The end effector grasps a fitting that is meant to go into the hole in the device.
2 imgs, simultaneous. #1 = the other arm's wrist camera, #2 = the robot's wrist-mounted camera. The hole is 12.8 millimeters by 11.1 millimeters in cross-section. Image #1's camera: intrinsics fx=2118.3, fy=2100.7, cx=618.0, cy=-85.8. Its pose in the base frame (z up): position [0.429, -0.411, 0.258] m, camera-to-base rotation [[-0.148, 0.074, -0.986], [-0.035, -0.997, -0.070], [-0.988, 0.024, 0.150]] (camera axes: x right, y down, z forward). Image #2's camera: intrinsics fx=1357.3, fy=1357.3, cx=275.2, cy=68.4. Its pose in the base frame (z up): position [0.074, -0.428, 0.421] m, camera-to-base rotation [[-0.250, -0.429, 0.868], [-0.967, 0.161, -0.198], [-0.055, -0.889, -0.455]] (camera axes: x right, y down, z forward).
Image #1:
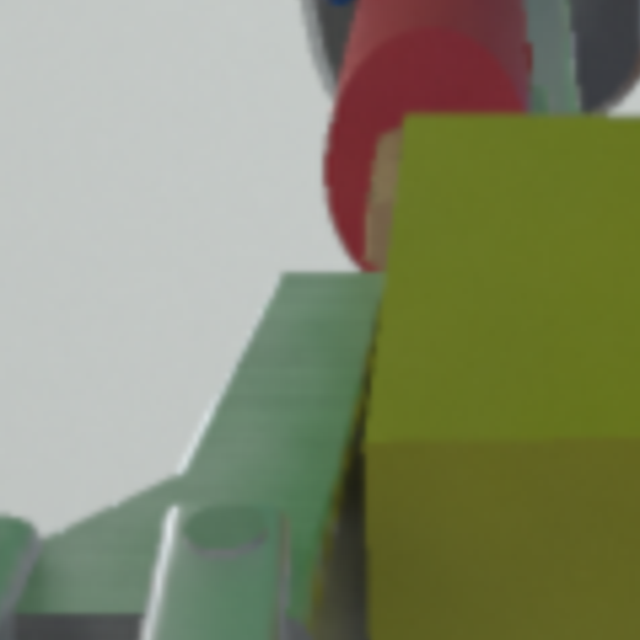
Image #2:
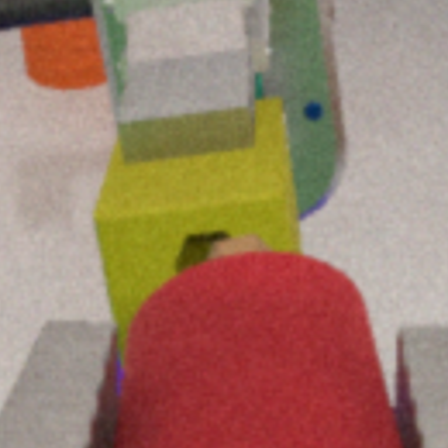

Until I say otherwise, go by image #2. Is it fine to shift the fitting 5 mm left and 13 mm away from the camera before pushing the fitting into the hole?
Not yet. Tilt the fitting's rear end 2.5° left, pivoting on its tip. Roll it 4.4° clockwise, as seen from its rear end. Then make that move, and guide it straight in.
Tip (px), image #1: [419, 237]
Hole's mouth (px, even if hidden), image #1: [539, 306]
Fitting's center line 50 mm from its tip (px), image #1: [436, 72]
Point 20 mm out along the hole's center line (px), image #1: [537, 205]
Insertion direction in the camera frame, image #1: [0.05, 0.30, -0.95]
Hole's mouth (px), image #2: [210, 263]
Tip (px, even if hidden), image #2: [242, 269]
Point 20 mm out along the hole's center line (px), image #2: [205, 319]
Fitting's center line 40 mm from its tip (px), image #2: [252, 417]
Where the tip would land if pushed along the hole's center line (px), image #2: [245, 193]
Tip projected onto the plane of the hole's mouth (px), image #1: [404, 386]
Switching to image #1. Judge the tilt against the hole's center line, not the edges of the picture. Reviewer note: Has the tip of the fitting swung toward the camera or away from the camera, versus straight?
The tip has swung 2.6° toward the camera.
